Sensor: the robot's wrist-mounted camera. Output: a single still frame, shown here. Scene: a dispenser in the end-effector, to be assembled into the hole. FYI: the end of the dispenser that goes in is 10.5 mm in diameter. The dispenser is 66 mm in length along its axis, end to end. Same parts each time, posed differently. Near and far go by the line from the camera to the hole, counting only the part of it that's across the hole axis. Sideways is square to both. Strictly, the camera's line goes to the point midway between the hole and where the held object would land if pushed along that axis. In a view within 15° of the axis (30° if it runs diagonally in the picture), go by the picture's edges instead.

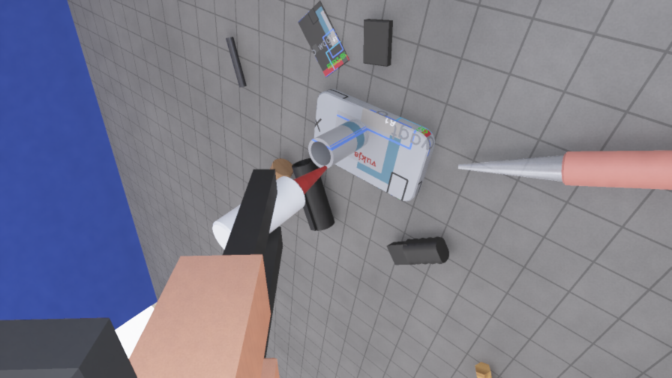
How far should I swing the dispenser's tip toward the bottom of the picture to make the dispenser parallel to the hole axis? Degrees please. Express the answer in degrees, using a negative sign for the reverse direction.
4

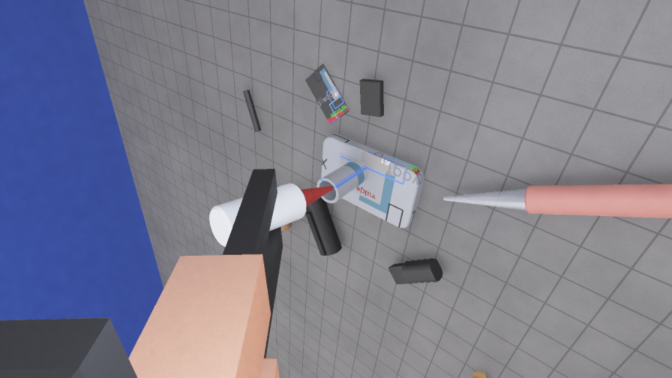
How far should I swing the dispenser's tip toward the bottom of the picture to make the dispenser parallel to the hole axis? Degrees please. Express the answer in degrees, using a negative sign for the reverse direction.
-10

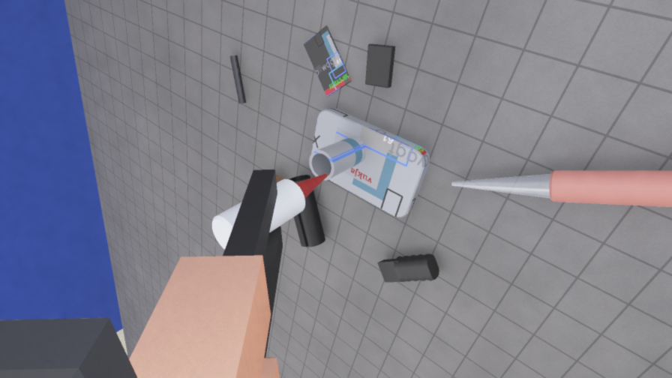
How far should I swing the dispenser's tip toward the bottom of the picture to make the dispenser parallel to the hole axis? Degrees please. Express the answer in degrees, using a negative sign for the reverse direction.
3

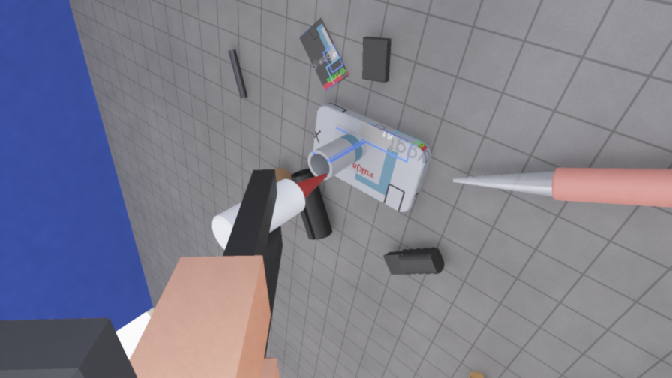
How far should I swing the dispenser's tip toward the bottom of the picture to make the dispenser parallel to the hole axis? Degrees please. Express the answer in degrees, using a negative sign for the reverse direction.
0

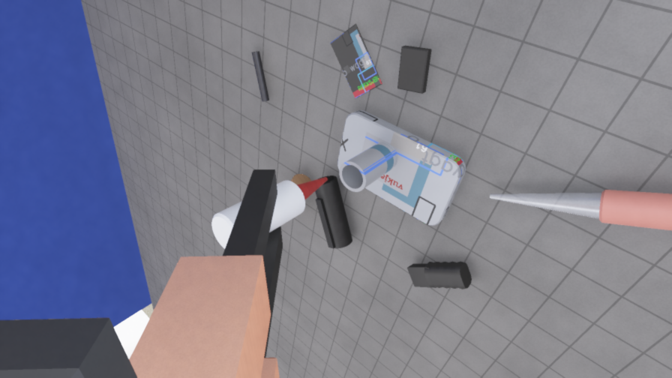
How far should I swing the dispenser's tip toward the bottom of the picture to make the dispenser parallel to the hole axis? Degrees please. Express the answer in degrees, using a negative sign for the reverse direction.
-2

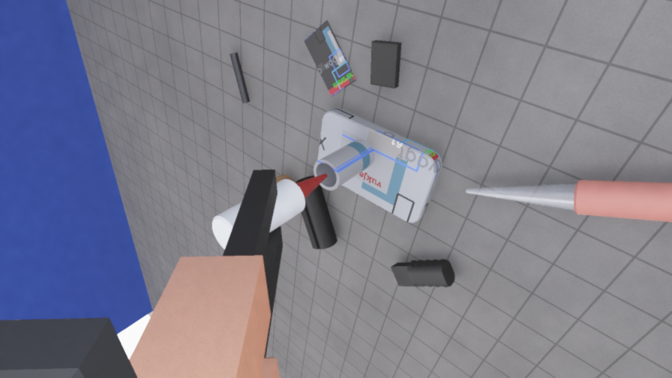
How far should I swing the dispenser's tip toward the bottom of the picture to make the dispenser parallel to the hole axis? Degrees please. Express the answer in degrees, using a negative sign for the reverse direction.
0
